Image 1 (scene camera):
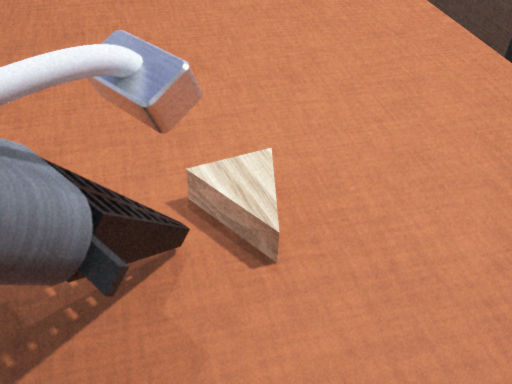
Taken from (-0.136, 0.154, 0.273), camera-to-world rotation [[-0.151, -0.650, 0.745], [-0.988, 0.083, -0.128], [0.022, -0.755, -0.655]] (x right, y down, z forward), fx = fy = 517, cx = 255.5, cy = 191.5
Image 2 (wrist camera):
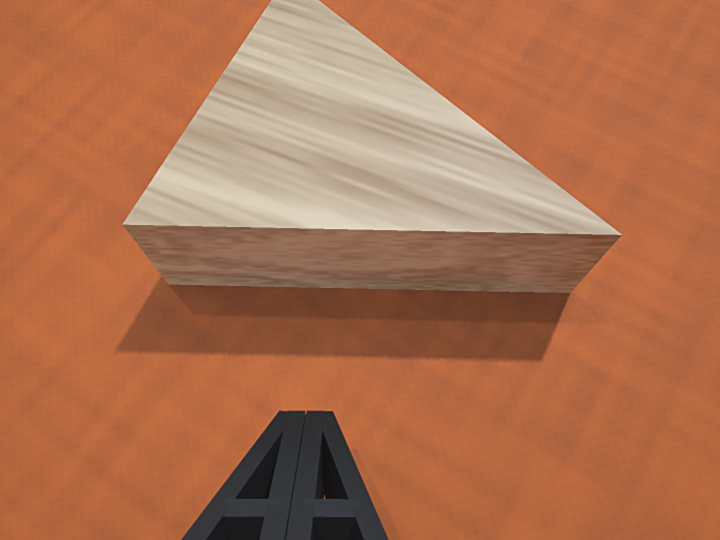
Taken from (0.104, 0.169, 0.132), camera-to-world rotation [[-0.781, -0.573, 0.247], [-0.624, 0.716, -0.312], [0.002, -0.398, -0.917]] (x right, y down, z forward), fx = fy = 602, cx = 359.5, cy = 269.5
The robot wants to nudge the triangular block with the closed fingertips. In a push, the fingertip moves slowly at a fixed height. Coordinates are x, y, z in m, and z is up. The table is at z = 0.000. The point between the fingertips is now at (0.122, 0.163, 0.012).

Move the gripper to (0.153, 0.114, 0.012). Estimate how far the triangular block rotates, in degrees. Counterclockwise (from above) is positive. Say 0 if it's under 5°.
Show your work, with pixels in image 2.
The push goes from (307, 440) to (342, 182).
In image 2, it goes mostly up.
The center of mass is at (341, 173). Projected to the push's height, it's at (341, 179).
The push's line passes through the center of mass.
Pushing up, through the center of mass, slides it with almost no turn.
Answer: 0
